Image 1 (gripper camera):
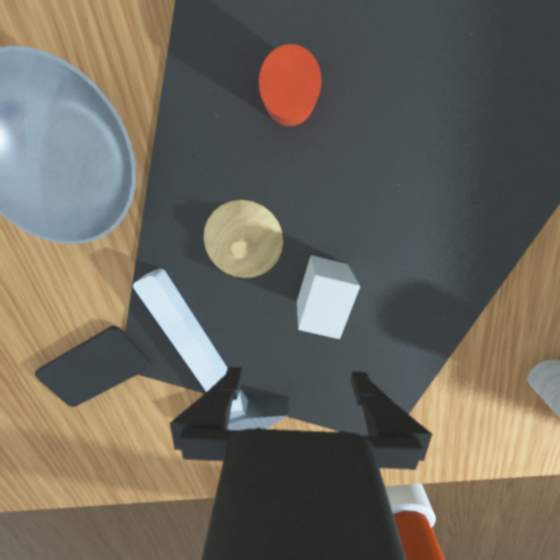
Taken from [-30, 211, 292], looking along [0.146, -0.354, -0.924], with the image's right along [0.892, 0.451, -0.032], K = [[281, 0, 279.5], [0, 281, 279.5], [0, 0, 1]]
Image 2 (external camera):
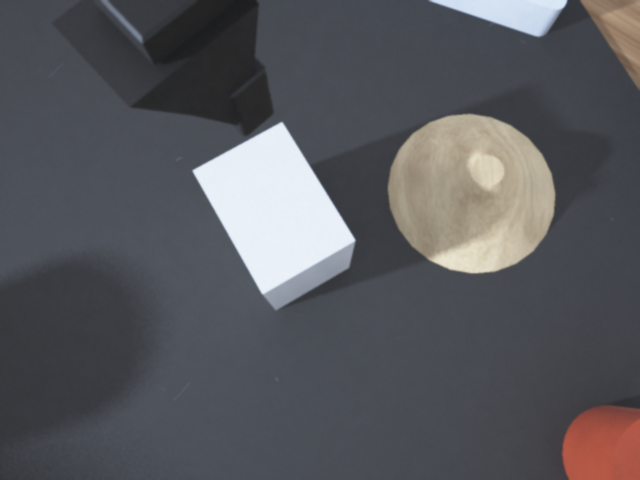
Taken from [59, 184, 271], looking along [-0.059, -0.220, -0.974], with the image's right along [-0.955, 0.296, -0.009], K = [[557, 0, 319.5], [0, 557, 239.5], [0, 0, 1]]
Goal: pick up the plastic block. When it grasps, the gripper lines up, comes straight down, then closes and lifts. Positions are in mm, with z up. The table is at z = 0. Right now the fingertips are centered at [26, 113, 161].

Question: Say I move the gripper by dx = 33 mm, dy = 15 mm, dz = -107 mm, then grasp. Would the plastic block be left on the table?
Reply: No.
